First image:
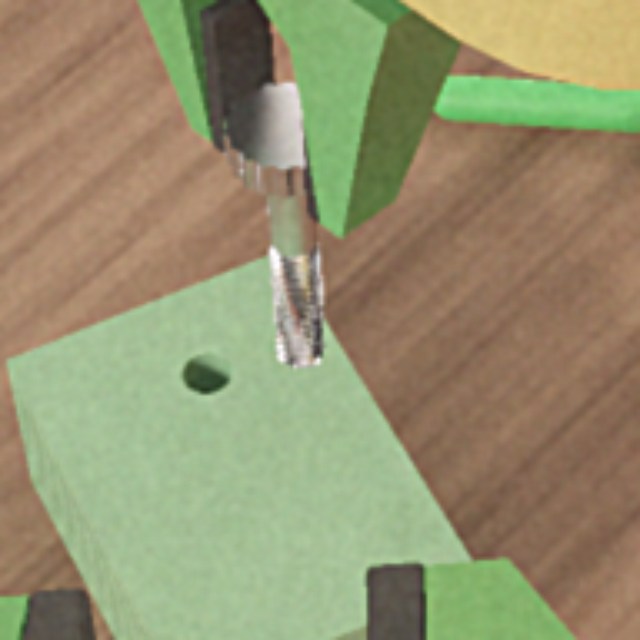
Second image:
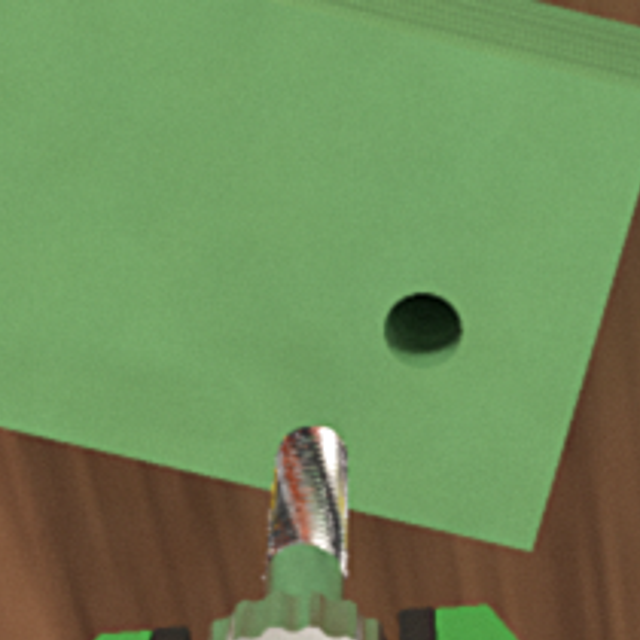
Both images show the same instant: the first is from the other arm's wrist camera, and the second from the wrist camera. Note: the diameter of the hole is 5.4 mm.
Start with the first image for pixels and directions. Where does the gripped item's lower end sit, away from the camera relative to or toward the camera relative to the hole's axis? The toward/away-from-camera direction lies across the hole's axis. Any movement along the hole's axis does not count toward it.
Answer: toward

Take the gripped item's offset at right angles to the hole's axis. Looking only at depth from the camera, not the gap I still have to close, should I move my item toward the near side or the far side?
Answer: Toward the far side.

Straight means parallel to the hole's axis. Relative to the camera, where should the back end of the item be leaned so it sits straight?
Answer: Toward the camera

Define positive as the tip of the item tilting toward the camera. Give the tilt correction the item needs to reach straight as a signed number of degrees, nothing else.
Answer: -6
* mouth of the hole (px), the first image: (206, 373)
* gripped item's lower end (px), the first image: (301, 352)
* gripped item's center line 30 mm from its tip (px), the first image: (287, 140)
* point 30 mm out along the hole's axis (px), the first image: (185, 189)
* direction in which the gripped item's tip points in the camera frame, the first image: [0.04, 0.57, 0.82]
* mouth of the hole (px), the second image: (423, 331)
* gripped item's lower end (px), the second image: (312, 456)
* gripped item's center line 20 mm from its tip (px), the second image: (303, 606)
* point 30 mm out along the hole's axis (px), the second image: (392, 516)
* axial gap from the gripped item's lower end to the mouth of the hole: 5 mm
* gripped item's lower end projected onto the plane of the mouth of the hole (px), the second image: (319, 429)
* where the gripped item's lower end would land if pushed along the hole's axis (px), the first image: (303, 380)
